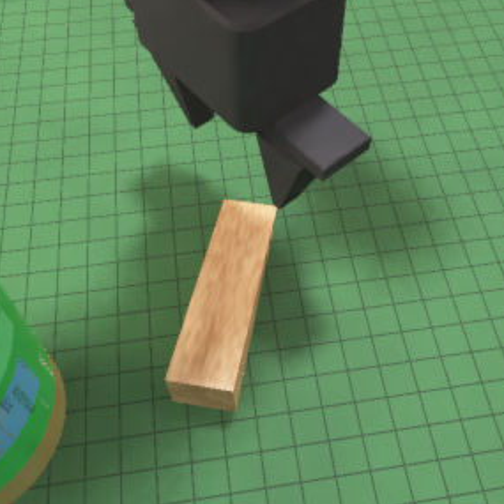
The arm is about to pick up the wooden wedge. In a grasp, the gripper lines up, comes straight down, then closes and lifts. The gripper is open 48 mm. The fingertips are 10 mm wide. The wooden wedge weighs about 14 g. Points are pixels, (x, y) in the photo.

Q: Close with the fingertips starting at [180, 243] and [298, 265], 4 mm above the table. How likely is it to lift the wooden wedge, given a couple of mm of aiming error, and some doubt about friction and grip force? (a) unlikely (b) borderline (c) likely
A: c
